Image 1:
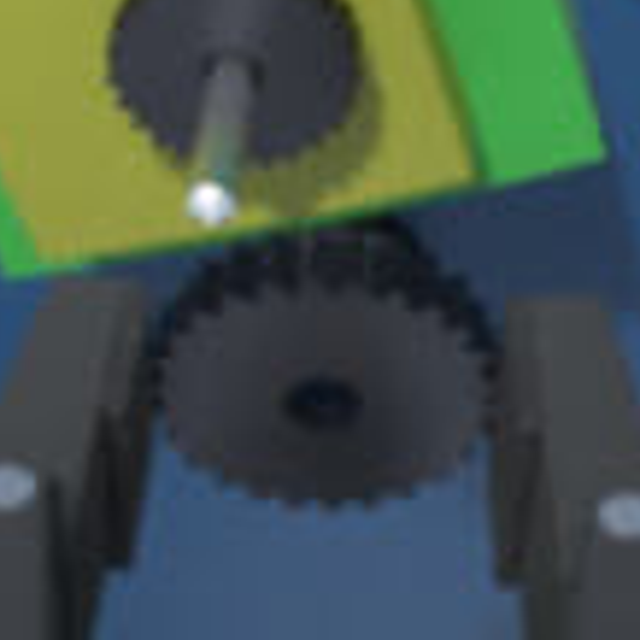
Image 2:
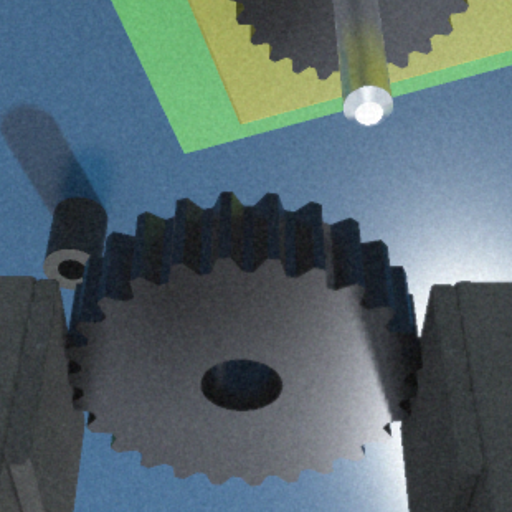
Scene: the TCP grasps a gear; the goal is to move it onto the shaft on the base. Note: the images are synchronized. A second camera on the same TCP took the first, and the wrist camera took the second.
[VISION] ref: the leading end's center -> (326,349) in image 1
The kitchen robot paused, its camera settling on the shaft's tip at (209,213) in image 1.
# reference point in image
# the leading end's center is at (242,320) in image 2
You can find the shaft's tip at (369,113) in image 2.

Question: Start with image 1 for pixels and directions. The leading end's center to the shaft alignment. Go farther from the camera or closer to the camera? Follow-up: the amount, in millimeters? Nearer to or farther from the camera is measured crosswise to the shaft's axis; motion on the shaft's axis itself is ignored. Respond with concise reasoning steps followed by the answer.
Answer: Image 1: leading end at (326,349), shaft at (209,213)
Image 2: leading end at (242,320), shaft at (369,113)
Let g be the gap along the axis, d the offset away from image 1's camera, and s the offset to the right in image 1
s ≈ 13.4 mm
In image 1 it looks 12.2 mm out along the axis: 0.63 g + 0.78 d - 0.04 s = 12.2
In image 2 it looks 17.7 mm out along the axis: 0.6 g - 0.77 d - 0.2 s = 17.7
Solving: g = 27.0 mm, d = -5.5 mm
So: Farther, 5.5 mm
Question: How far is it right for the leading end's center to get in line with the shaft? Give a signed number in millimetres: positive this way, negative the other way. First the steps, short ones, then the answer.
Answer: Leading end at (326,349), shaft at (209,213)
Gap along the axis ≈ 27.0 mm
Pushed straight on, it lands at (334,189)
Its miss has a component of 122.1 px right
Scale that way ≈ 9.11 px/mm
Offset = 122.1 / 9.11 = 13.4 mm
So: -13.4
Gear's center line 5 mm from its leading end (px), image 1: (324,383)
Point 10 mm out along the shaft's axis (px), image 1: (200,268)
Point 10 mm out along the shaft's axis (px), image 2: (376,171)
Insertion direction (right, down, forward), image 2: [0.04, -0.73, 0.69]
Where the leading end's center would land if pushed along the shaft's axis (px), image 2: (244,145)
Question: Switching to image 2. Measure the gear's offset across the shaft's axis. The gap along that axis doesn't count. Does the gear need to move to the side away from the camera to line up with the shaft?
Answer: No
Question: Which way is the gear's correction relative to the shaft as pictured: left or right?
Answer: Right
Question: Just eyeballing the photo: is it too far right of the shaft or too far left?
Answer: It's too far left.
